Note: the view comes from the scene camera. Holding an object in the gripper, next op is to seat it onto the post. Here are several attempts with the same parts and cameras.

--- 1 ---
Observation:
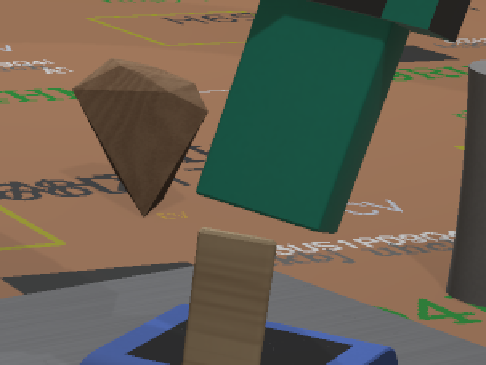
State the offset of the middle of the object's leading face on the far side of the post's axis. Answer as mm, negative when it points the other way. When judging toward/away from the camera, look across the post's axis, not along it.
0.8
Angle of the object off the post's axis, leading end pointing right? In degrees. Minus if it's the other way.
-12
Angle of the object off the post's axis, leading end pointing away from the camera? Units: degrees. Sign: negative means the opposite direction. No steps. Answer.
-11
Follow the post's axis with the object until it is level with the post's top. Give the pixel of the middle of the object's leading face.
(262, 234)

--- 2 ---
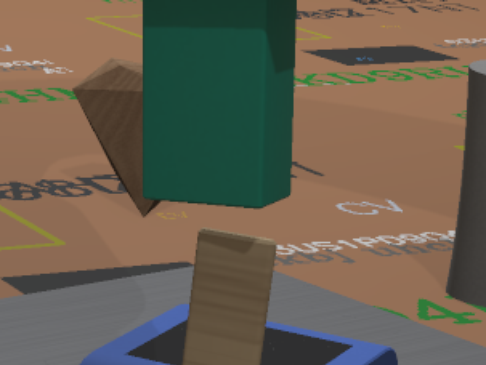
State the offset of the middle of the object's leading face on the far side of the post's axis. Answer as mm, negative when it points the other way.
1.2
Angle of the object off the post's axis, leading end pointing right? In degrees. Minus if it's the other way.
6
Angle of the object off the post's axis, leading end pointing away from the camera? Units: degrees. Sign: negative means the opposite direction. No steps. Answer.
-2
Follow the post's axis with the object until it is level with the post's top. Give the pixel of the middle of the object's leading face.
(211, 229)

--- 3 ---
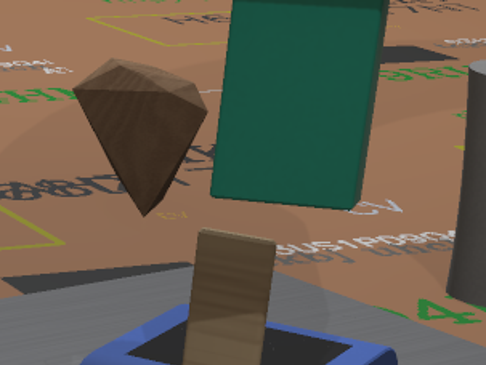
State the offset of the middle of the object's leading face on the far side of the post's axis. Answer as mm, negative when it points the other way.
-7.1
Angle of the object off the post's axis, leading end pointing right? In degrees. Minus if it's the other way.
0
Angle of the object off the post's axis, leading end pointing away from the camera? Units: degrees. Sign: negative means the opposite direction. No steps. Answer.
-5
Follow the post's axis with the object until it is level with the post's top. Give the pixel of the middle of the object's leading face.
(276, 255)

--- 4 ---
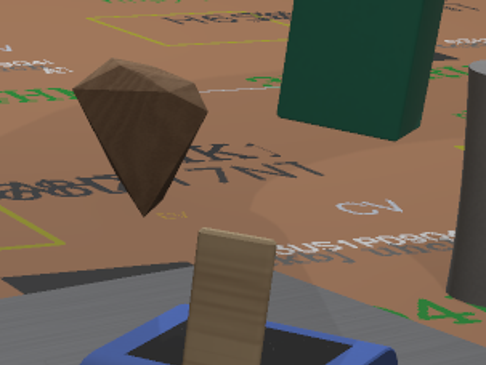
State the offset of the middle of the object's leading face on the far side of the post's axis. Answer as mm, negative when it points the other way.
16.5
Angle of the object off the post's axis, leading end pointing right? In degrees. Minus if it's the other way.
-1
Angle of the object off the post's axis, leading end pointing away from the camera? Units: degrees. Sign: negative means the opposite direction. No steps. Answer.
5
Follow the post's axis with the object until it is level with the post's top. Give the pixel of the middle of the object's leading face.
(334, 204)
